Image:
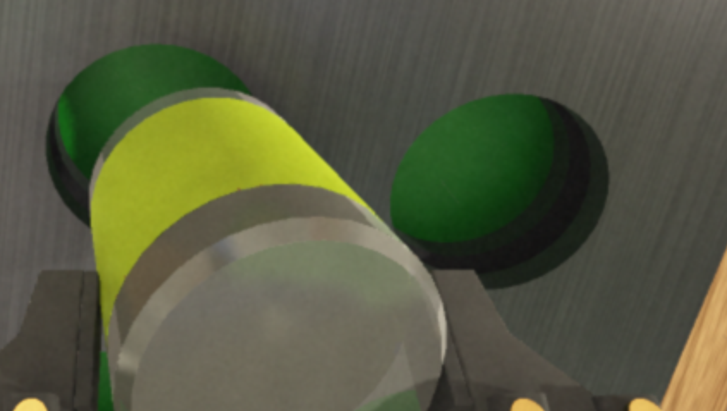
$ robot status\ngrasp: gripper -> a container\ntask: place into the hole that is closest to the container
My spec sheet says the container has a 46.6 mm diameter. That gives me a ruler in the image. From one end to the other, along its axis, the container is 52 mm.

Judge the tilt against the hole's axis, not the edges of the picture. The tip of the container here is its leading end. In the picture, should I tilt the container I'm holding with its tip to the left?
No
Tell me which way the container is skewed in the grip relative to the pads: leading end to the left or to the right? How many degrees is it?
Left, 9.4 degrees
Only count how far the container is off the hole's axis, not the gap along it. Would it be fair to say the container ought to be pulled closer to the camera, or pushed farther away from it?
pulled
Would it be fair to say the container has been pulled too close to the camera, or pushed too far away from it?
pushed
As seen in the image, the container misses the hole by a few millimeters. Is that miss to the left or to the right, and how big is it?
To the right, 9 mm
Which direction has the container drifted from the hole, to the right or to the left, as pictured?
It has drifted to the right.
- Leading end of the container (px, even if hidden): (197, 187)
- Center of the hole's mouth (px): (156, 150)
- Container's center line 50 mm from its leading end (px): (285, 371)
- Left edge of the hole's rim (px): (46, 159)
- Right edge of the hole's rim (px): (266, 141)
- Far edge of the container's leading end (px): (203, 273)
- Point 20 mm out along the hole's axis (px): (157, 193)
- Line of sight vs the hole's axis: 25.9 degrees
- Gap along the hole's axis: 16 mm
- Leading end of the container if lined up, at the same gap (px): (156, 184)
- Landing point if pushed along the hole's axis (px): (192, 153)
